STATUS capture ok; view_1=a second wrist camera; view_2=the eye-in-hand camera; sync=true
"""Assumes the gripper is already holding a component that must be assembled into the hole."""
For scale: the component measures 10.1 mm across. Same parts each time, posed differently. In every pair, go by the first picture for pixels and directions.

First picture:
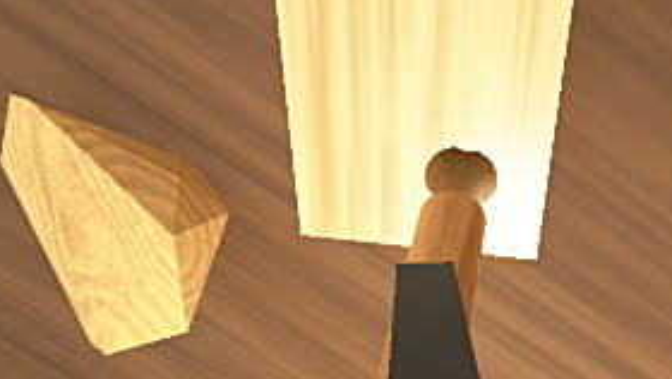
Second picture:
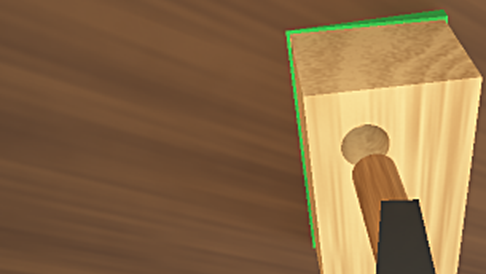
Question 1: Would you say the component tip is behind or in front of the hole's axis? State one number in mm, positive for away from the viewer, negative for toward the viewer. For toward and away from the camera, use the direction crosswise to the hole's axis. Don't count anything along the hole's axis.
0.0
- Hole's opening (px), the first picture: [461, 178]
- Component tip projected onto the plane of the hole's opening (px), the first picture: [461, 178]

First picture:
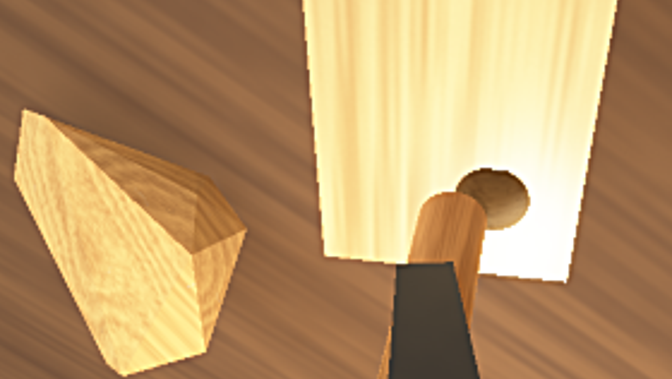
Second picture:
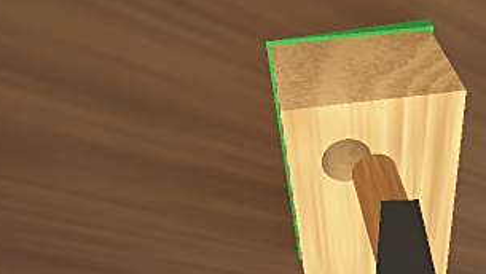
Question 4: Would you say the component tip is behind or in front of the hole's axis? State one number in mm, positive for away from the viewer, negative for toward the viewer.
0.5
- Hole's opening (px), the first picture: [491, 200]
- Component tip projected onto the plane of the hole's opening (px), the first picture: [457, 197]

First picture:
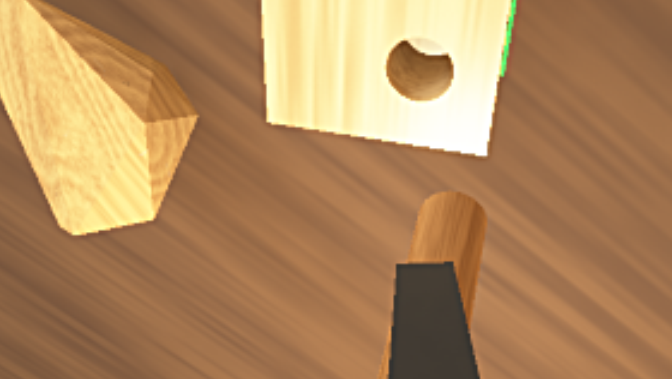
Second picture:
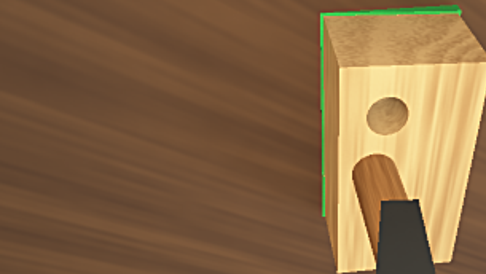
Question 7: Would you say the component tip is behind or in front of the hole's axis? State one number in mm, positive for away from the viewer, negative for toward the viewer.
4.1
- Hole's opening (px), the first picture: [419, 70]
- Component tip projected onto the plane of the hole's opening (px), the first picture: [475, 108]

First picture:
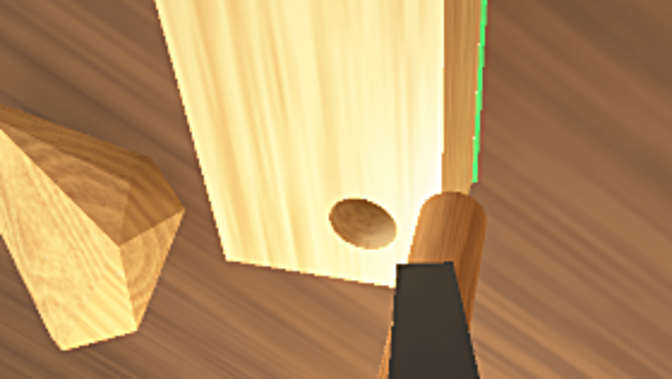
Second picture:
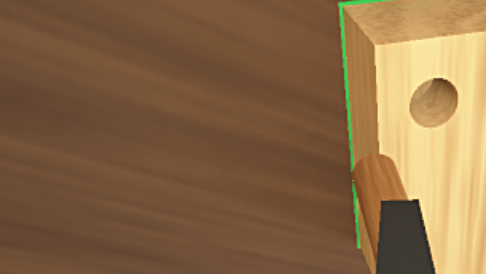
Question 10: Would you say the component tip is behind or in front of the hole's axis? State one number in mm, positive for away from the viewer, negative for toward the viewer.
-14.3
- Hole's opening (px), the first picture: [362, 224]
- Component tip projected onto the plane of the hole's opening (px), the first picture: [461, 189]

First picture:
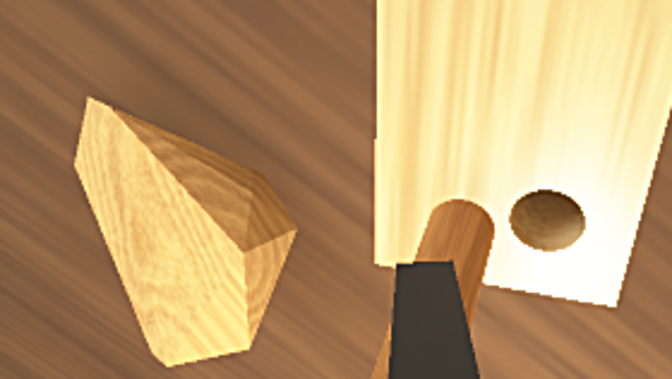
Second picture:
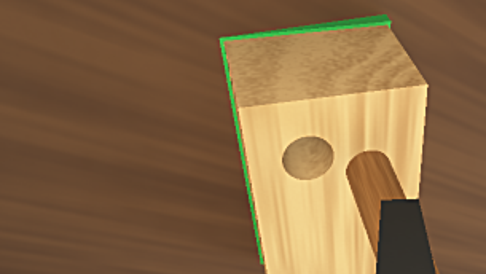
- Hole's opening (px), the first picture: [547, 221]
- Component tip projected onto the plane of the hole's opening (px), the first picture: [468, 204]
